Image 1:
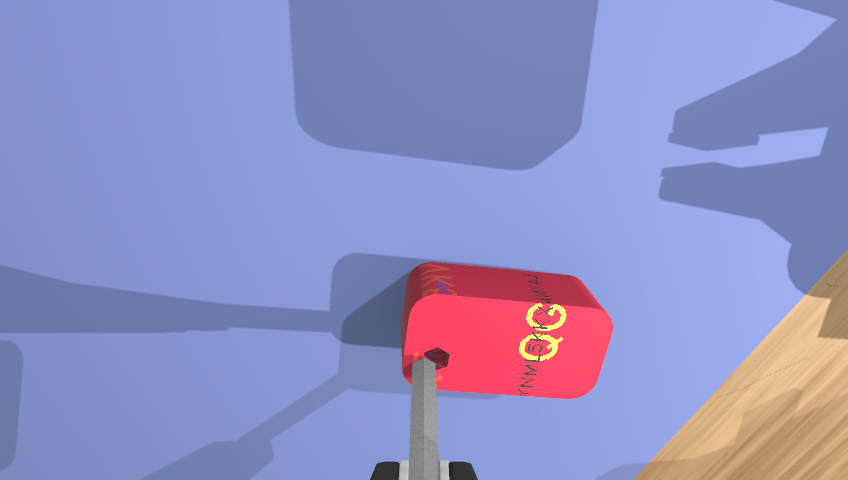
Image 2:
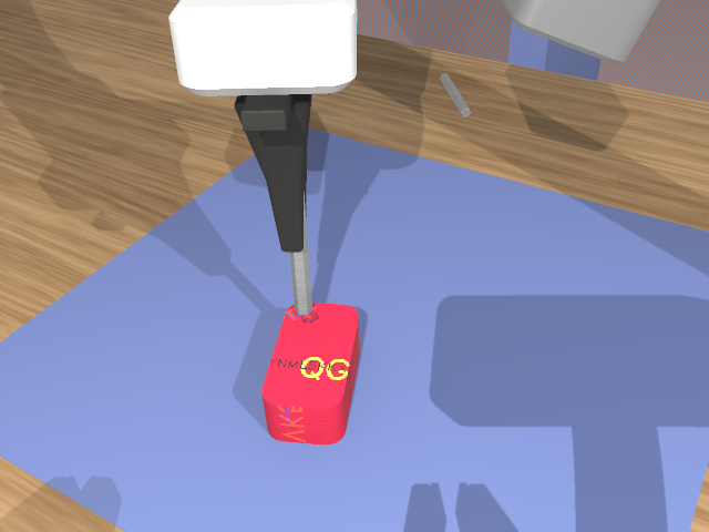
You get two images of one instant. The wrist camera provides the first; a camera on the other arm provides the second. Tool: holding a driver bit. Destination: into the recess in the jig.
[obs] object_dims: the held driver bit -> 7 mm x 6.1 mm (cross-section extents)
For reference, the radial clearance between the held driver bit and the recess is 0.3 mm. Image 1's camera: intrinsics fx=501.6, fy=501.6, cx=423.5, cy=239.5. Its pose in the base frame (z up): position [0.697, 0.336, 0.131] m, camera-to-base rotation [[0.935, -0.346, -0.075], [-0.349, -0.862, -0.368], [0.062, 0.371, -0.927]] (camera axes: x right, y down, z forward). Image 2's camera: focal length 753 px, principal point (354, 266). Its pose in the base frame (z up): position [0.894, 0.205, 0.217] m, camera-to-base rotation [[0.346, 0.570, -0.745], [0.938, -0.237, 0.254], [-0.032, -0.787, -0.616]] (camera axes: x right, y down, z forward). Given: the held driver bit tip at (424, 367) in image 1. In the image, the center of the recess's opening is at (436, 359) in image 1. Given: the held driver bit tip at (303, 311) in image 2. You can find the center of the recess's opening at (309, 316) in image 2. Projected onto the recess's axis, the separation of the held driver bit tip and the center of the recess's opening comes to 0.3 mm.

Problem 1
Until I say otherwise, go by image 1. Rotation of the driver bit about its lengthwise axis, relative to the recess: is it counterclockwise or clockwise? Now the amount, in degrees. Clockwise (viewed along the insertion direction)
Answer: 8 degrees counterclockwise

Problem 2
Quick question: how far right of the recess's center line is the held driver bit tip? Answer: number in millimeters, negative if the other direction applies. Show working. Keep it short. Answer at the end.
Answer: Tip at (424, 367), recess at (436, 359)
Gap along the axis ≈ 0.3 mm
Pushed straight in, it lands at (423, 367)
Its miss has a component of 12.9 px left
Scale that way ≈ 3.77 px/mm
Offset = 12.9 / 3.77 = 3.4 mm
So: -3.4

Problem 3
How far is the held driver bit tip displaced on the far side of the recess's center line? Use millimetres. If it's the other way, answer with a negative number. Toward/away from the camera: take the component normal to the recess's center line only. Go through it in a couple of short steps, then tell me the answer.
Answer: Image 1: tip at (424, 367), recess at (436, 359)
Image 2: tip at (303, 311), recess at (309, 316)
Let g be the gap along the axis, d the offset away from image 1's camera, and s the offset to the right in image 1
s ≈ -3.4 mm
In image 1 it looks 1.7 mm out along the axis: 0.58 g + 0.81 d + 0.02 s = 1.7
In image 2 it looks 2.5 mm out along the axis: 0.75 g - 0.66 s = 2.5
Solving: g = 0.3 mm, d = 1.9 mm
So: 1.9

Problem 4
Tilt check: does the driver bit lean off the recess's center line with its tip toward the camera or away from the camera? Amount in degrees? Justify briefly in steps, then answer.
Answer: If it were straight, the driver bit would be seen about 36° from end-on
It's seen about 36° from end-on
Its tail end leans 36 - 36 = 0°
So: 0 degrees

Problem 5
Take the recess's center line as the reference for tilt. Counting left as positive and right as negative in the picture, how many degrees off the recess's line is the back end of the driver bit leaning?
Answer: 4°

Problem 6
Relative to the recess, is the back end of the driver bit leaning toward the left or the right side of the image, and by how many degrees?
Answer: Toward the left side, 4 degrees
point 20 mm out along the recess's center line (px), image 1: (443, 411)
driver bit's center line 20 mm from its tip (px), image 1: (424, 420)
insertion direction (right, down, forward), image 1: [-0.06, -0.37, 0.93]
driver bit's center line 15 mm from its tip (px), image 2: (301, 280)
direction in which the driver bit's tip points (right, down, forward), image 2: [0.03, 0.82, 0.57]
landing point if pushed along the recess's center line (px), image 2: (304, 311)

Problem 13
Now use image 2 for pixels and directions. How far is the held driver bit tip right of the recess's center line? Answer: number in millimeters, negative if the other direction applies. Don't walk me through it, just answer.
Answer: -1.9

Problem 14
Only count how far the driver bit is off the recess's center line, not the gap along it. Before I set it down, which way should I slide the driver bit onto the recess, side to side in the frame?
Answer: Right
